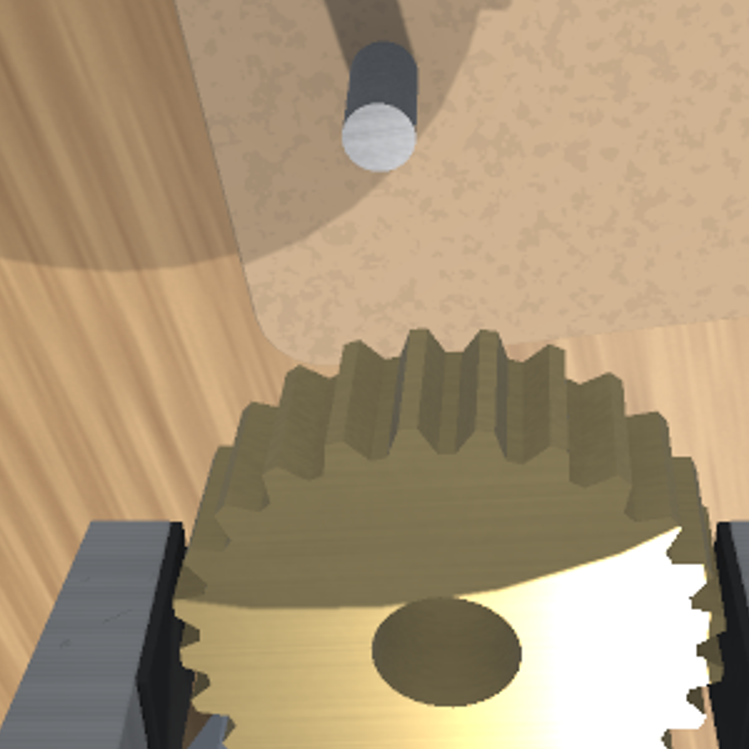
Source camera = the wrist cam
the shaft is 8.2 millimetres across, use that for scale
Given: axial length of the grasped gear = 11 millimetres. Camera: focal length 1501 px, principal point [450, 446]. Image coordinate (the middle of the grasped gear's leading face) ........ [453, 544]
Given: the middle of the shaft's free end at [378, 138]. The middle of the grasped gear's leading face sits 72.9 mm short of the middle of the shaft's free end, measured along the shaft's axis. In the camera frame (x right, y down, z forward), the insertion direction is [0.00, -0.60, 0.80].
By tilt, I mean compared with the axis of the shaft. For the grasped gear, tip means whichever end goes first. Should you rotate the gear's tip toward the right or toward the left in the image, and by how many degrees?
Toward the left, 2.5°
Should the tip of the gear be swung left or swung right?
It should be swung left.
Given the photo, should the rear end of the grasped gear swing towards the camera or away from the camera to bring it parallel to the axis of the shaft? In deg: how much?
0.9° away
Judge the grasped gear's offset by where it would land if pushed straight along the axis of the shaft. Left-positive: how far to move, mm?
8 mm
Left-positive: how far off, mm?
-8 mm
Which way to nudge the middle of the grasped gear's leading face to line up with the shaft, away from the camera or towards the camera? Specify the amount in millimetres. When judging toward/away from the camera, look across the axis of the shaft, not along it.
4 mm away
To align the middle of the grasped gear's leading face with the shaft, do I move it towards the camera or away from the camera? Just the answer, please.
away
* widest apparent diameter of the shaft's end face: 74 px
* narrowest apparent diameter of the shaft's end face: 67 px
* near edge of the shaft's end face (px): [379, 103]
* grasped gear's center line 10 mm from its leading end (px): [447, 642]
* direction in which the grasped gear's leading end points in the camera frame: [0.04, -0.59, 0.81]
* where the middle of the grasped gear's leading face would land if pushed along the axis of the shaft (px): [452, 107]
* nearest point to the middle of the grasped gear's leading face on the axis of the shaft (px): [340, 582]
